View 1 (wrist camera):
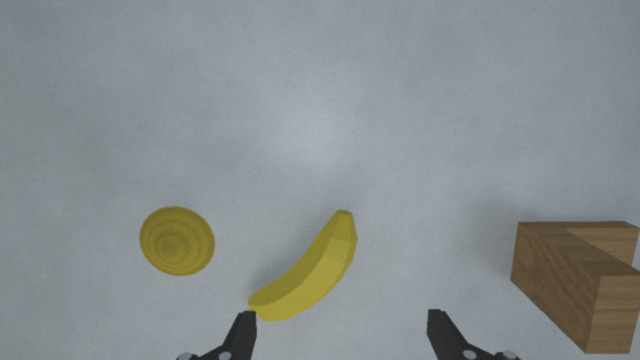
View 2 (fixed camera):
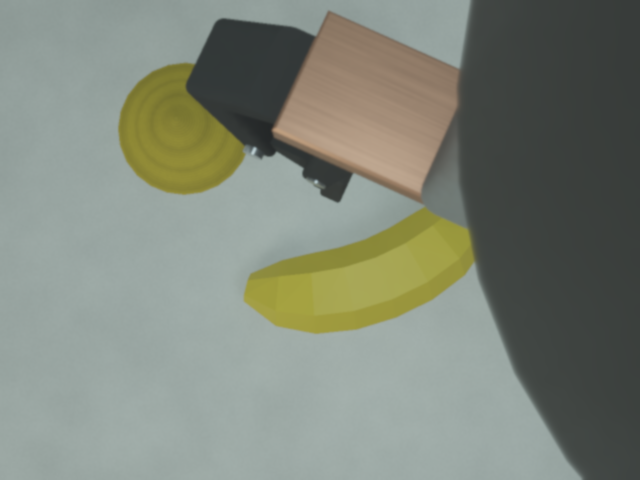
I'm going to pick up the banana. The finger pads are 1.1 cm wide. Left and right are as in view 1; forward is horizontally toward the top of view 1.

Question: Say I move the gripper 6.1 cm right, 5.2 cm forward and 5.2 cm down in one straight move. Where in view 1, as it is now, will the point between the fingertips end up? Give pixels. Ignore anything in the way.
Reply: [442, 185]

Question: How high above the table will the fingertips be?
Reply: 3.1 cm

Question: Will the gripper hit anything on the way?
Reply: No
